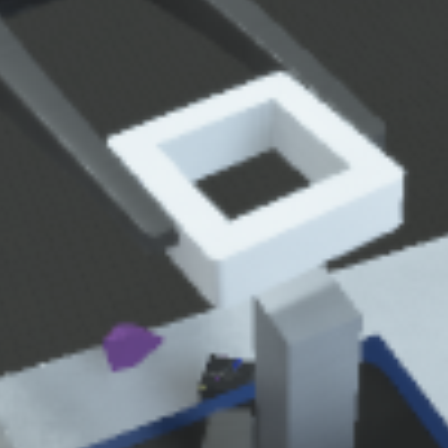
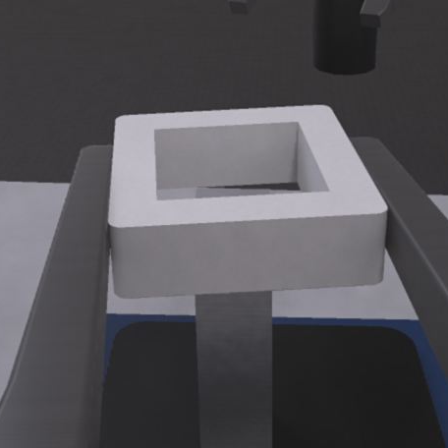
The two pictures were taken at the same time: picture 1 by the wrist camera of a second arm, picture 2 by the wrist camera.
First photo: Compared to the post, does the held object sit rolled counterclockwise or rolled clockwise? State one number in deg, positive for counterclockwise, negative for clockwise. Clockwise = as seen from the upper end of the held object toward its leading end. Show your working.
Across its leading end, its midline runs from (161, 247) to (340, 169)
Matched to the post, that would run from (155, 240) to (346, 175)
So it's rolled about 7° counterclockwise
So: 7
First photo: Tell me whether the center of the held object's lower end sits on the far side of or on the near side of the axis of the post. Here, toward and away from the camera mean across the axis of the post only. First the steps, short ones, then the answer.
The first photo: leading end at (254, 206), post at (306, 303)
The second photo: leading end at (235, 222), post at (232, 207)
Let g be the gap along the axis, d the offset away from the first photo's camera, and s the offset to the right in the first photo
s ≈ -8.3 mm
In the first photo it looks 15.7 mm out along the axis: 0.69 g + 0.72 d + 0.03 s = 15.7
In the second photo it looks -2.2 mm out along the axis: 0.87 g - 0.44 d + 0.23 s = -2.2
Solving: g = 7.3 mm, d = 15.1 mm
So: far side
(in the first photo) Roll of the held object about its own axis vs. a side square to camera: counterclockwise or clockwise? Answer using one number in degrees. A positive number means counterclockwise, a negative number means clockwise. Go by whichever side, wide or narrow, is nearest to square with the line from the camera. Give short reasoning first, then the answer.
Across its leading end, its midline runs from (161, 247) to (340, 169)
Square to the camera, that would run from (147, 210) to (360, 203)
So it's rolled about 31° counterclockwise
So: 31
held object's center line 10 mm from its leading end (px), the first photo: (252, 158)
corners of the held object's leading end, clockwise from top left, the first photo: (111, 189), (283, 119), (404, 225), (218, 314)
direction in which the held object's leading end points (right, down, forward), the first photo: [0.02, 0.68, 0.73]
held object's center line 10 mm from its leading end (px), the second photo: (234, 161)
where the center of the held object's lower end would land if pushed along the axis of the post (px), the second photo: (235, 264)
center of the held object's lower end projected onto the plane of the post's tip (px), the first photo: (255, 239)
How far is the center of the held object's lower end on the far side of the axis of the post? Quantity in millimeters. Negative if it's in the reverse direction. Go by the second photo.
-17.2
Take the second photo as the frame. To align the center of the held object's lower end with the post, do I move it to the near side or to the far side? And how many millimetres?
far side, 17.2 mm
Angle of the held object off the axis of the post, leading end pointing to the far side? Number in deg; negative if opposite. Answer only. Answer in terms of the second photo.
0
